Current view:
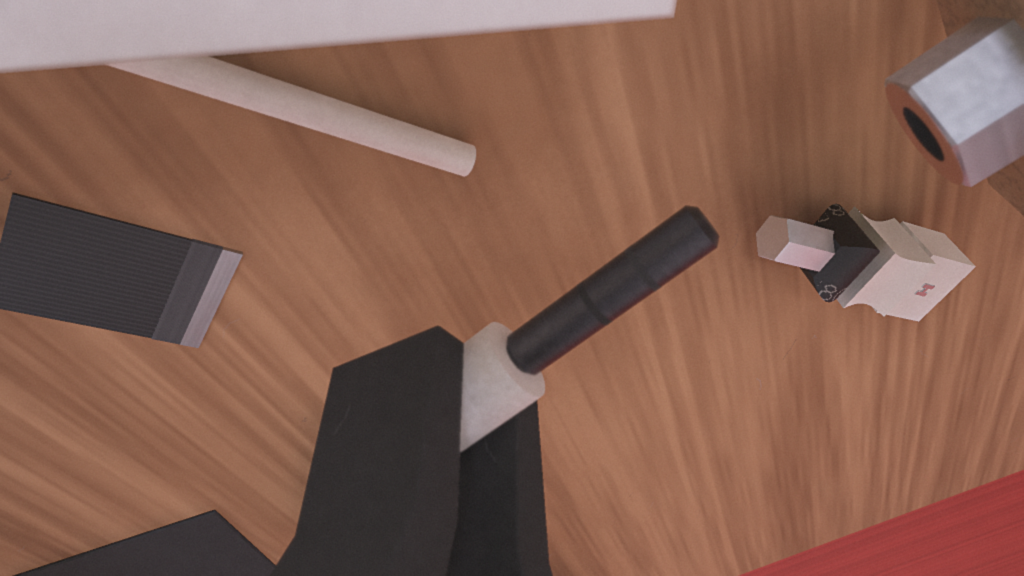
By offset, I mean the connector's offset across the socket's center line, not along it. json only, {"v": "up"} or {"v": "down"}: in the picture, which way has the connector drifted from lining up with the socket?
{"v": "up"}

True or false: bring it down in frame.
True

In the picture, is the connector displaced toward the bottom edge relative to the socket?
No

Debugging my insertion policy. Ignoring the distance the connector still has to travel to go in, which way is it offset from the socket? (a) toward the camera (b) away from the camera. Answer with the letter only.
b

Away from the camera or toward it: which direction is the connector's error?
Away from the camera.

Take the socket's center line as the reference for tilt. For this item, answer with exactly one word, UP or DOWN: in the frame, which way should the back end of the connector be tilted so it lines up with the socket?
UP

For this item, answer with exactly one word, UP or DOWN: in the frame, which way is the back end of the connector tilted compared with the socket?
DOWN

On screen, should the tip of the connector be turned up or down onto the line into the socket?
down
